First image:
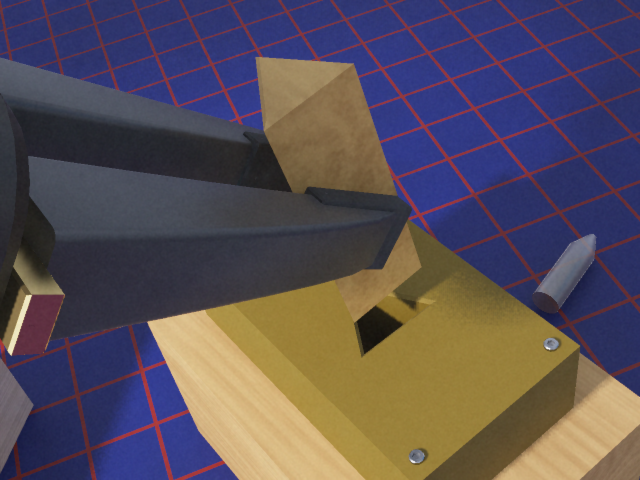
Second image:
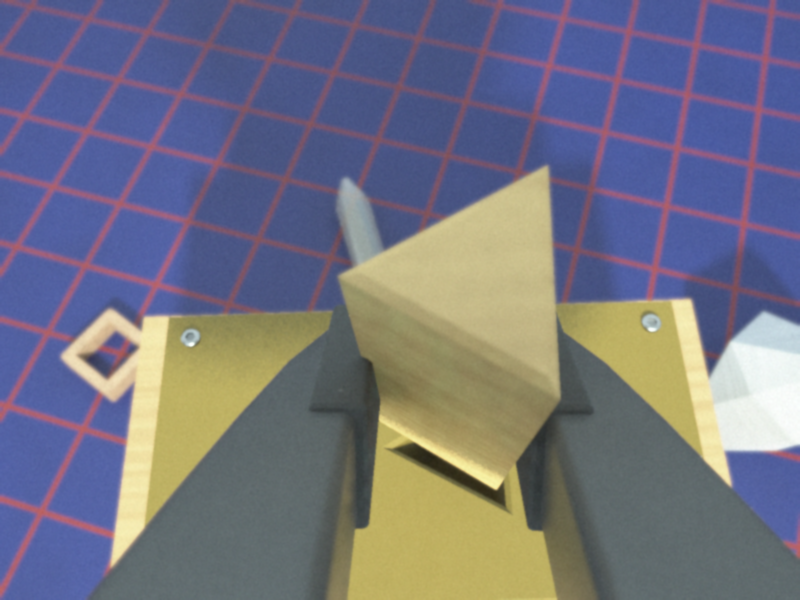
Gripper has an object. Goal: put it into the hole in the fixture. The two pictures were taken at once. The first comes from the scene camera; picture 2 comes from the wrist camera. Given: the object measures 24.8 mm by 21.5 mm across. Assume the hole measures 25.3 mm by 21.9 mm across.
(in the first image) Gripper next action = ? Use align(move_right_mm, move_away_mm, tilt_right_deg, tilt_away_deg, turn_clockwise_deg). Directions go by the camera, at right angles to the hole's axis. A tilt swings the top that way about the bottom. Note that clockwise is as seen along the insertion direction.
align(0.7, -2.2, 8, 4, -2)
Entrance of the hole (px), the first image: (380, 312)
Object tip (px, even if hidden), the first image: (373, 282)
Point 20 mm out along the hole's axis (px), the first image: (373, 267)
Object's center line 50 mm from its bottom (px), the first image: (325, 167)
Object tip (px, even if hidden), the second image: (456, 422)
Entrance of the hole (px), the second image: (464, 444)
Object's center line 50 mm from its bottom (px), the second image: (468, 351)
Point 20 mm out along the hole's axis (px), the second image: (470, 409)
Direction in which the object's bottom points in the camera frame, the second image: [0.03, 0.33, 0.94]
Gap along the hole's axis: 11 mm
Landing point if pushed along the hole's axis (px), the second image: (453, 442)
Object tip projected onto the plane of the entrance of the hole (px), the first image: (377, 307)
